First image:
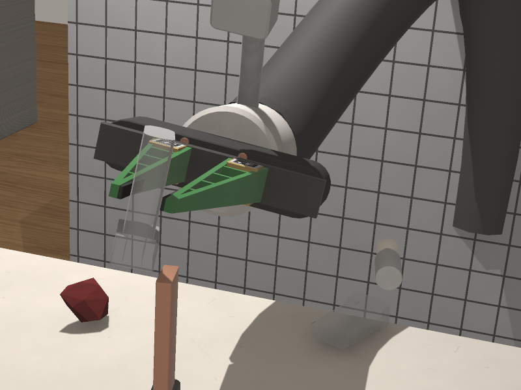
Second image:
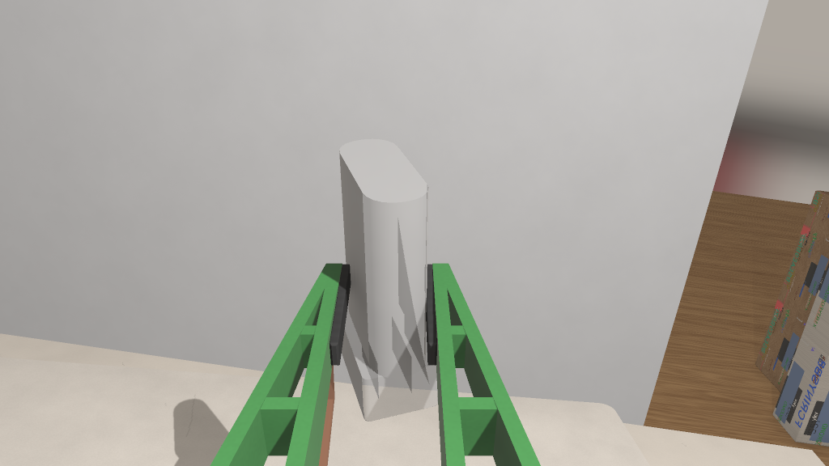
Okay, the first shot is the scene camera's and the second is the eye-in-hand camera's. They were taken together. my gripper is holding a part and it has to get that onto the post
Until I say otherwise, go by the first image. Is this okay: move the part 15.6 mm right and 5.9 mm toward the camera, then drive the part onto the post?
Not yet. Swing the part's upper end 11° left and 8° toward the camera, pivoting on its bottom. Turn it 11° clockwise, as seen from its upper end. Then make that move, and slide it straight on.
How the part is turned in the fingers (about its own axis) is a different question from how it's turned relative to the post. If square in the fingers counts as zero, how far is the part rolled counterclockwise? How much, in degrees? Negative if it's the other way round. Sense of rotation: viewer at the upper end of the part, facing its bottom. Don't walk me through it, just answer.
18
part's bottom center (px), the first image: (132, 259)
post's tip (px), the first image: (167, 274)
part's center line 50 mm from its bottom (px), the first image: (155, 150)
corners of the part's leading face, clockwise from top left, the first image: (113, 246), (153, 254), (152, 273), (109, 265)
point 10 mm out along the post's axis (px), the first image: (168, 253)
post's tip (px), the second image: (320, 378)
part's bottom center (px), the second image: (385, 373)
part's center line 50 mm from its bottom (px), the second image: (381, 201)
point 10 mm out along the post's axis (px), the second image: (323, 344)
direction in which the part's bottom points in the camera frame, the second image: [0.00, 0.86, 0.50]
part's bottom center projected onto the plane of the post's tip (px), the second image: (384, 386)
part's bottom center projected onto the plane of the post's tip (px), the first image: (132, 267)
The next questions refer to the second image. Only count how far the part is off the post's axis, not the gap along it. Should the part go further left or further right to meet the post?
left
